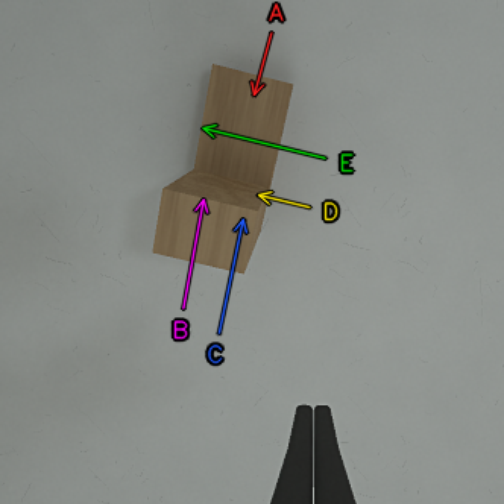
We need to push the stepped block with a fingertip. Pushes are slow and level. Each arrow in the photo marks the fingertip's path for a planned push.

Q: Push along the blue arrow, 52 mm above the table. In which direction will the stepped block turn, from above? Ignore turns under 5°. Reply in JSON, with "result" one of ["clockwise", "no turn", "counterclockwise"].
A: {"result": "counterclockwise"}

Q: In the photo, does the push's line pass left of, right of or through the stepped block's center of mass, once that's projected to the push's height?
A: Right of it

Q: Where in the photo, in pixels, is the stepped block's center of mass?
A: [227, 185]
